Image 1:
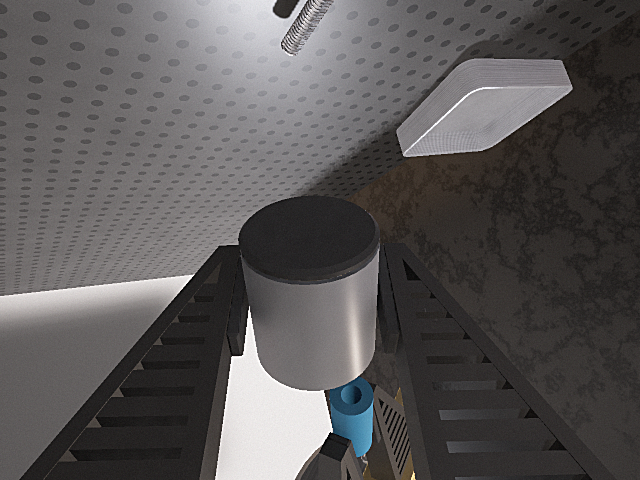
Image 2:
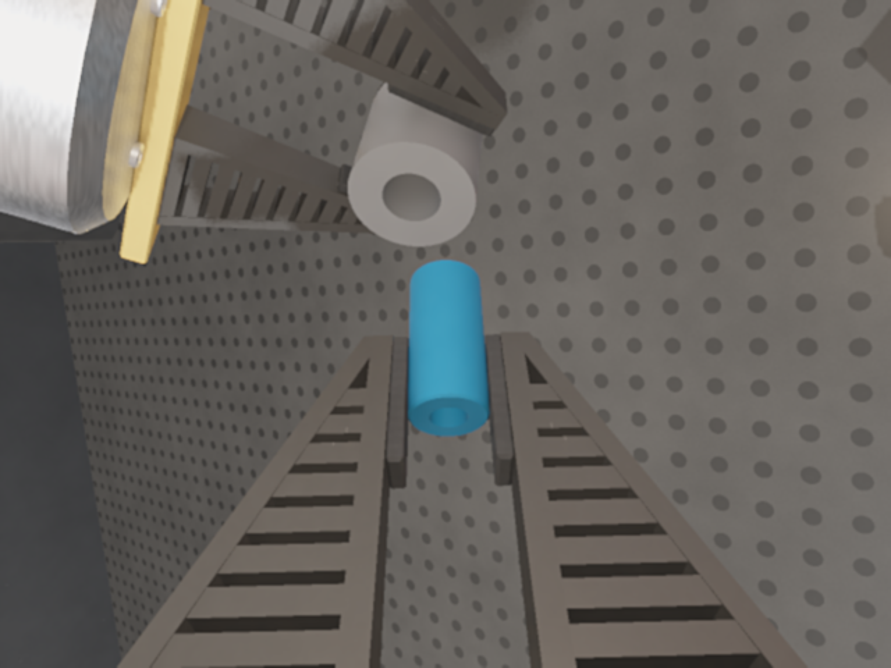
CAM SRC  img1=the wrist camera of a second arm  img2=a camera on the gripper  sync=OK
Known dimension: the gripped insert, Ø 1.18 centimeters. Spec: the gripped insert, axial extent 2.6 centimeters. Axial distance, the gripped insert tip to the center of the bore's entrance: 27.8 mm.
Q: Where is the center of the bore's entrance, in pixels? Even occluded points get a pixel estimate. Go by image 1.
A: (315, 341)
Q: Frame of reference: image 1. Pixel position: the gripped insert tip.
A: (351, 394)
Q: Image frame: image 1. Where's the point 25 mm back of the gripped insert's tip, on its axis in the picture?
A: (352, 437)
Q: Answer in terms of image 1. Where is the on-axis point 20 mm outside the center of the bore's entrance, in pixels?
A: (319, 398)
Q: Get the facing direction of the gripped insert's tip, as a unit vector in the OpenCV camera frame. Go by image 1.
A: [-0.06, -0.75, -0.66]
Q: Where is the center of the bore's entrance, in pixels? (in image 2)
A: (411, 198)
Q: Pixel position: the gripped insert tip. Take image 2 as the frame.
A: (445, 284)
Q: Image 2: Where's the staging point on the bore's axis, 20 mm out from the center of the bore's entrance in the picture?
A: (397, 267)
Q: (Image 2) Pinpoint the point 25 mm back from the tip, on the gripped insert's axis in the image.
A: (448, 414)
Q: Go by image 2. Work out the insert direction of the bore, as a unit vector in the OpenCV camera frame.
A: [0.10, -0.77, 0.64]
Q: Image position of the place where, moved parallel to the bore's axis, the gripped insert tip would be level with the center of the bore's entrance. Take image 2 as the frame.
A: (458, 183)
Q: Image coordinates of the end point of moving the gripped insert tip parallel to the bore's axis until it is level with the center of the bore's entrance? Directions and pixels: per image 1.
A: (351, 319)
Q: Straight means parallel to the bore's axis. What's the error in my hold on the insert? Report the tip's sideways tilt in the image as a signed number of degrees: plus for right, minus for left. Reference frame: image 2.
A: -7°
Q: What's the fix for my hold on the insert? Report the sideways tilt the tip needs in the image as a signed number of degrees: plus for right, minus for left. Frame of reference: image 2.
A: 7°
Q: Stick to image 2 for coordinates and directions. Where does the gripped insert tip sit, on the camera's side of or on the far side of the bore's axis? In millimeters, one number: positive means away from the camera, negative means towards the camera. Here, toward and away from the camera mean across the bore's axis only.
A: -5.8
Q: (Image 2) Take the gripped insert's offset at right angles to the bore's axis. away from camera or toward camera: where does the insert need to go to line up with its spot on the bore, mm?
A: away from camera, 5.8 mm
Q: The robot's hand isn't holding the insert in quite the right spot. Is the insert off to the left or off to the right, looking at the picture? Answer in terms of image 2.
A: It's off to the right.
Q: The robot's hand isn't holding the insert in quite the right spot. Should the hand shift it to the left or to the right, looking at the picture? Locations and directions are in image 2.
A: It should shift it to the left.
